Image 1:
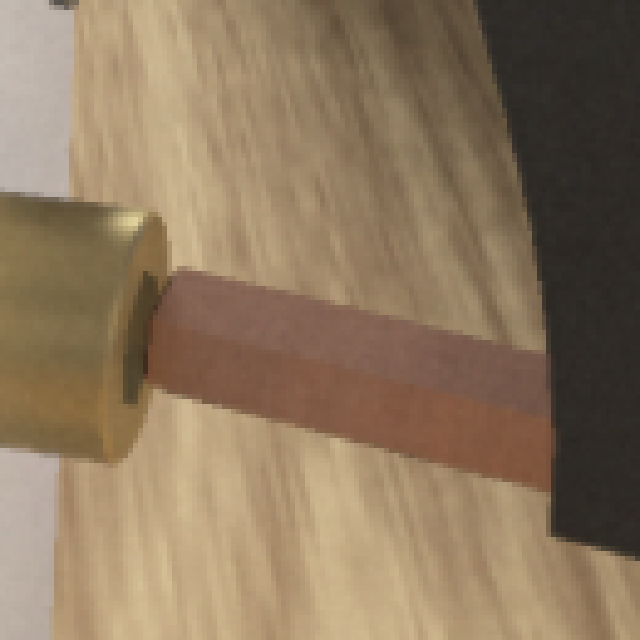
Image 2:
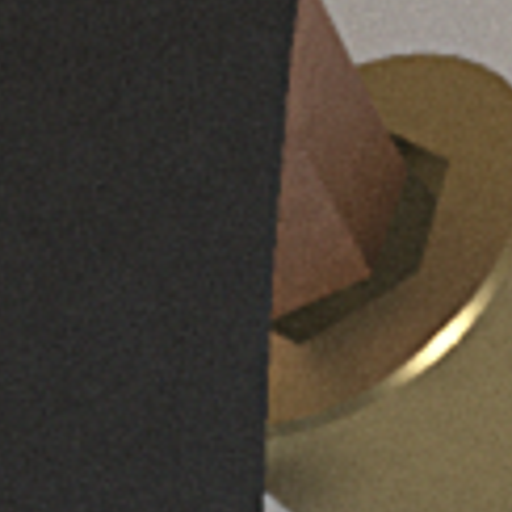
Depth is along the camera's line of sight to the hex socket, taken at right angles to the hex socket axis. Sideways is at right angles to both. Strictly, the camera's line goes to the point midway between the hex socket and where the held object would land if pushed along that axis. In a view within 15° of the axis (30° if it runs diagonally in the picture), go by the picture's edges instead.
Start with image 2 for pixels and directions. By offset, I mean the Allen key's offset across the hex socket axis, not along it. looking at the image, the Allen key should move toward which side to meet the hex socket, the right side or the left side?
the right side
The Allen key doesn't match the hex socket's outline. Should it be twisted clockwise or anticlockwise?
anticlockwise
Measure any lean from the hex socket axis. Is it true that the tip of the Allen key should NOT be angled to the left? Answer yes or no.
yes
